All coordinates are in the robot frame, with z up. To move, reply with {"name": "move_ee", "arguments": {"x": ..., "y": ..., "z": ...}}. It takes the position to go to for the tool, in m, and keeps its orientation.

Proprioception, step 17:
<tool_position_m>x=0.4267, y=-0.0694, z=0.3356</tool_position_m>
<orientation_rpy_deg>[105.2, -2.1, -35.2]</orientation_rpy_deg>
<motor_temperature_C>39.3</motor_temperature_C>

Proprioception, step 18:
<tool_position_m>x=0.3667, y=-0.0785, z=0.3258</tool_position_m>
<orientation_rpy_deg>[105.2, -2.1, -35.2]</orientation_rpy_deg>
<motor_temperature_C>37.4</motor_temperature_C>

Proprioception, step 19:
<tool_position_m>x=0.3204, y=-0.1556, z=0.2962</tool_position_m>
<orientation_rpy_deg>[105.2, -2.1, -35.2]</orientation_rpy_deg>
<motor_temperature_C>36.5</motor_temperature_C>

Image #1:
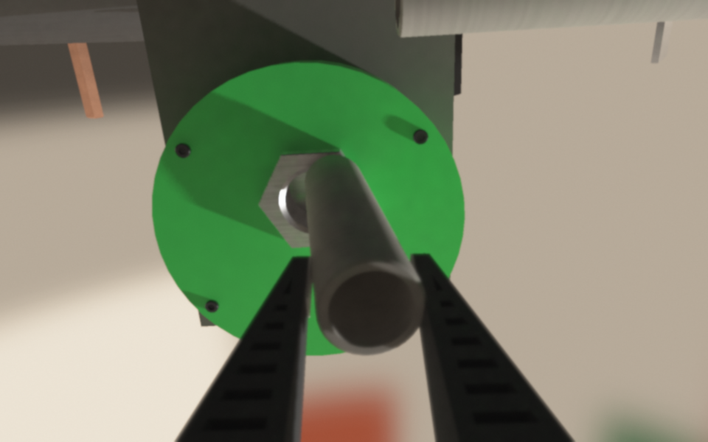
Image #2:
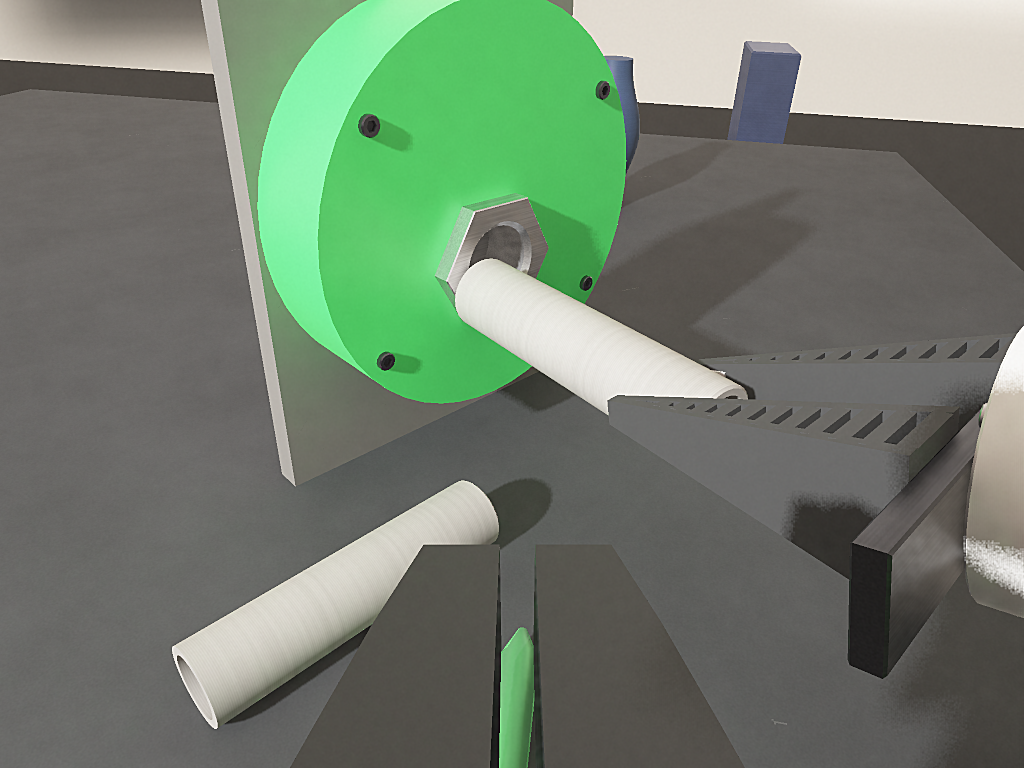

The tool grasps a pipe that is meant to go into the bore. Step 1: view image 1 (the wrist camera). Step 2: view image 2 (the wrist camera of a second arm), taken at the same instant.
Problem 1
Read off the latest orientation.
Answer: [105.2, -2.1, -35.2]

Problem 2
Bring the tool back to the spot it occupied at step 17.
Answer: {"name": "move_ee", "arguments": {"x": 0.4267, "y": -0.0694, "z": 0.3356}}
